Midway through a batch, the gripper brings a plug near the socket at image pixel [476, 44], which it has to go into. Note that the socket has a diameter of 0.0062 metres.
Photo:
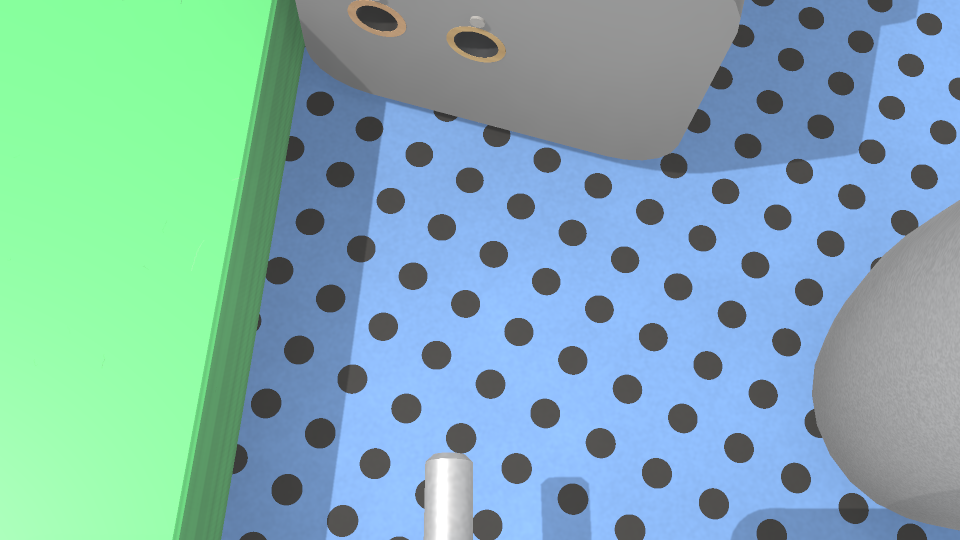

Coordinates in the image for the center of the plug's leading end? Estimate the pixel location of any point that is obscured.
(449, 455)

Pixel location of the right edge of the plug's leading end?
(465, 455)

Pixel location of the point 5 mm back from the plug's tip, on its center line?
(448, 499)

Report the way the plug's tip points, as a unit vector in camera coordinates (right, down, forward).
[0.00, -0.94, 0.34]

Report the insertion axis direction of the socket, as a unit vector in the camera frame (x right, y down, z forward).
[0.26, -0.91, 0.32]

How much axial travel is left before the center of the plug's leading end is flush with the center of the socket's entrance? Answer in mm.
54 mm

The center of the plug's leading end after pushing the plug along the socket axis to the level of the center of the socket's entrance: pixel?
(559, 62)

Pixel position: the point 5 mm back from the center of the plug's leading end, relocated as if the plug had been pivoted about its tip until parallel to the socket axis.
(437, 497)

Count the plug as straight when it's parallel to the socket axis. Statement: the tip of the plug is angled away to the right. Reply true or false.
false

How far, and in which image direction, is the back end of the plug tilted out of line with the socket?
15° to the right

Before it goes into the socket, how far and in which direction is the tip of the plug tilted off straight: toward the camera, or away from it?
3° away from the camera

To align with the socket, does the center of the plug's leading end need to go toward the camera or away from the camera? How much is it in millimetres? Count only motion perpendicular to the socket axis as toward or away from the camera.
away, 2 mm

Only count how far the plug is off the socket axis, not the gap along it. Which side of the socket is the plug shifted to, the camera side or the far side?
The camera side, 2 mm.

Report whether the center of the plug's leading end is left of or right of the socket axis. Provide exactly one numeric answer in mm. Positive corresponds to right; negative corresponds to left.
11
